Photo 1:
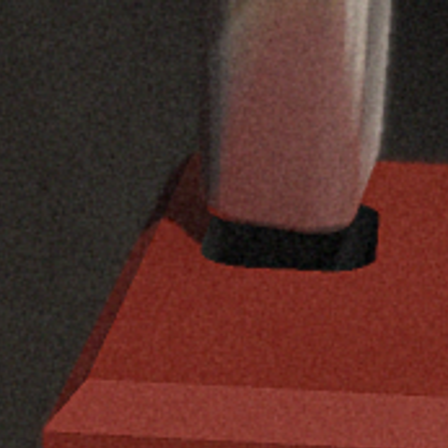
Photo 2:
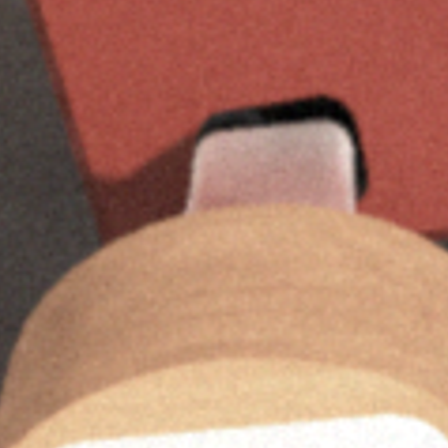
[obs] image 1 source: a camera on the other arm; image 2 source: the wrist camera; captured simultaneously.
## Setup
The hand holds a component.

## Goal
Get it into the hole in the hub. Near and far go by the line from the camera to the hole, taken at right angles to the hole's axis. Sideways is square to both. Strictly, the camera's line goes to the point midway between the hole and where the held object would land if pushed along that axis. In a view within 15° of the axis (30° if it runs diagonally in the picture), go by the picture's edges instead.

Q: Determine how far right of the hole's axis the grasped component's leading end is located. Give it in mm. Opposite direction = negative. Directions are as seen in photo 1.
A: -0.1
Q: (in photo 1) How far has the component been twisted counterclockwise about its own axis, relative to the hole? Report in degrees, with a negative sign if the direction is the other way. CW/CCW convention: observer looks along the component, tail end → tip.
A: -7
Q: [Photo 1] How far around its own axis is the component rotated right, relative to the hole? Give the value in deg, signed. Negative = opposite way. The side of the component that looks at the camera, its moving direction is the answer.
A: -7
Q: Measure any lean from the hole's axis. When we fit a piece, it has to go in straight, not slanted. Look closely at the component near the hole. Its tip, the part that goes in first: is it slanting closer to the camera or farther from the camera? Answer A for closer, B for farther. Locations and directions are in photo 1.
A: B
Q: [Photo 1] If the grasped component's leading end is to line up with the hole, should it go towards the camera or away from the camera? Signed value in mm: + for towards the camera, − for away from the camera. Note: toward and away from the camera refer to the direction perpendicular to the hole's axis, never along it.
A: 0.0
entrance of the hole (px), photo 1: (293, 231)
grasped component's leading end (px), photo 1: (292, 178)
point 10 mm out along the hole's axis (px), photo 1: (297, 5)
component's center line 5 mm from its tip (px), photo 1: (296, 72)
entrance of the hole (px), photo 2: (282, 160)
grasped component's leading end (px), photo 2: (276, 177)
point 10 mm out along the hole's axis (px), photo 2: (252, 227)
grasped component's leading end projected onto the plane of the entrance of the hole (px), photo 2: (283, 161)
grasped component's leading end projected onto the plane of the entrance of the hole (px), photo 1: (292, 231)
